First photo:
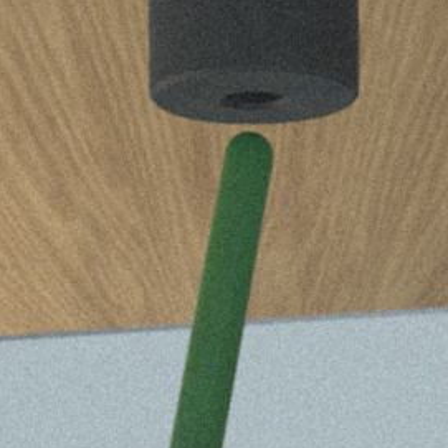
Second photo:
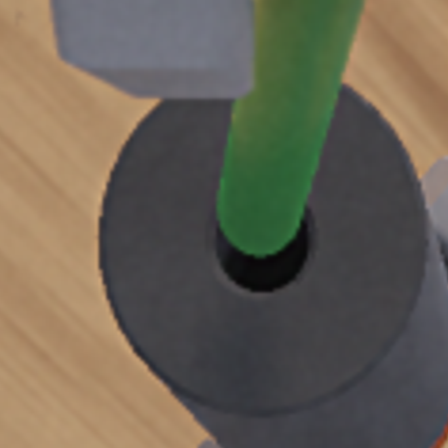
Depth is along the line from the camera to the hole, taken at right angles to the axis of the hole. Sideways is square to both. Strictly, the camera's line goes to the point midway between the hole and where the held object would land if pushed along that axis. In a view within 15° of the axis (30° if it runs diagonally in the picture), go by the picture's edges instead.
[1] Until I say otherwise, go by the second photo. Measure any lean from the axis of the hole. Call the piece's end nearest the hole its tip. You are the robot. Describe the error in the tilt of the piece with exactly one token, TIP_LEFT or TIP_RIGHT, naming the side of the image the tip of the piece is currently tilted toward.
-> TIP_LEFT
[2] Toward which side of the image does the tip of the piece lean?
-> Left
